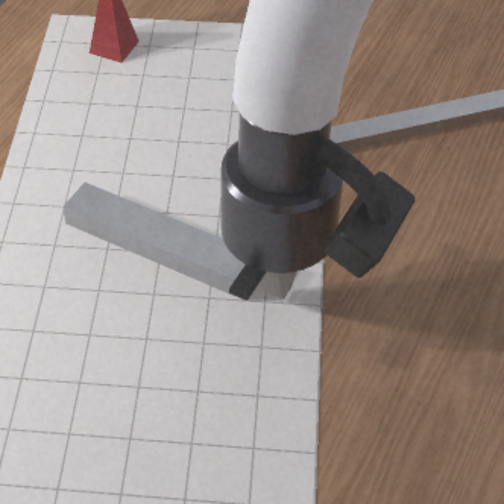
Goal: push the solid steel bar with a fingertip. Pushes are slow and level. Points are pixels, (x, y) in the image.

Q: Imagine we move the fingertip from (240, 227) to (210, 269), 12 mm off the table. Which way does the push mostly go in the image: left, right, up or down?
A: down

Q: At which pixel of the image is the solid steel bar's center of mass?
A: (161, 239)

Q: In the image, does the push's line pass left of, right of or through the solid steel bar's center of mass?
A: Right of it

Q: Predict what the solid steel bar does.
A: It slides, and turns clockwise by about 20° (seen from above).
